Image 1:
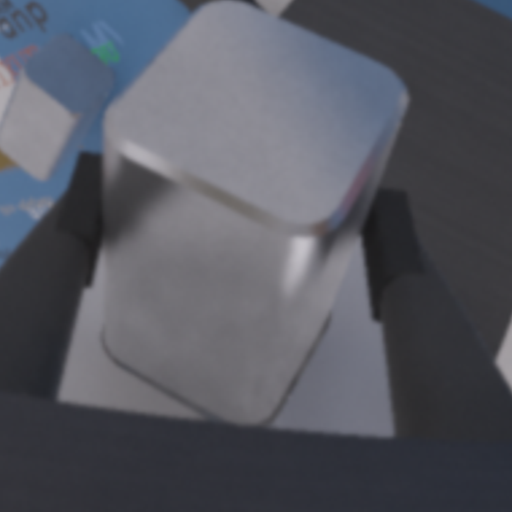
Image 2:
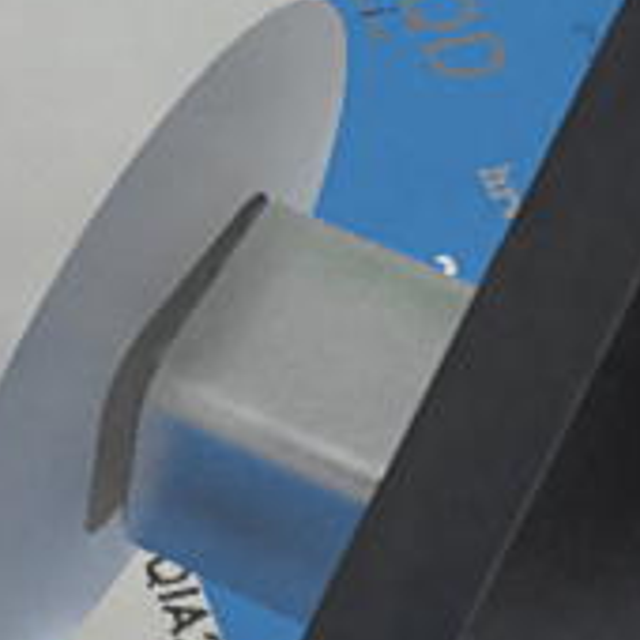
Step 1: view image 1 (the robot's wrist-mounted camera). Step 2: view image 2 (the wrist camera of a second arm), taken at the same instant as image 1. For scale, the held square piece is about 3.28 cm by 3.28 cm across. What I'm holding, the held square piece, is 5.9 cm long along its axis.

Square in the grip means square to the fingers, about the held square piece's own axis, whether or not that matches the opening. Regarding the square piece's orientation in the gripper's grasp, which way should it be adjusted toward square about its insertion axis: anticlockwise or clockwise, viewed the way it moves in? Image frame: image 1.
Anticlockwise
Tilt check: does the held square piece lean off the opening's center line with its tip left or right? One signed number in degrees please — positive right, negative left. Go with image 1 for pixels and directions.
4
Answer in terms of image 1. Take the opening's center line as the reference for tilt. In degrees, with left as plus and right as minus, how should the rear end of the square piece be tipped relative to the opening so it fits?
-4°
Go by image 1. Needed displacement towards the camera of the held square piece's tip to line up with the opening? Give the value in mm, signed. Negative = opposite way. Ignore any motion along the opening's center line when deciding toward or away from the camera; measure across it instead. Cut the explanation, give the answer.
-0.7
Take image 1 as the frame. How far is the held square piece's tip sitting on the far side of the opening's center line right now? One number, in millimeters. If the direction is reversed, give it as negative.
-0.7
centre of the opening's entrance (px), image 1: (219, 324)
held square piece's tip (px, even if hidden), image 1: (218, 322)
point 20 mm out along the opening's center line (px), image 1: (240, 268)
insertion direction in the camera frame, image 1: [-0.19, 0.69, 0.70]
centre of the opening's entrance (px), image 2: (175, 366)
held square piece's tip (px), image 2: (190, 368)
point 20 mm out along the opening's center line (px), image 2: (332, 450)
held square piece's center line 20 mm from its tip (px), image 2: (354, 443)
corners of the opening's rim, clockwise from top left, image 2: (275, 166), (232, 361), (80, 557), (107, 371)
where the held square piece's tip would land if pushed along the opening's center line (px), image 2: (176, 361)
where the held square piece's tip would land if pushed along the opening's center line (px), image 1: (217, 327)
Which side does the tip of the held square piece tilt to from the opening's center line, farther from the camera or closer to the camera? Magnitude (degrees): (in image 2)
closer, 1 deg
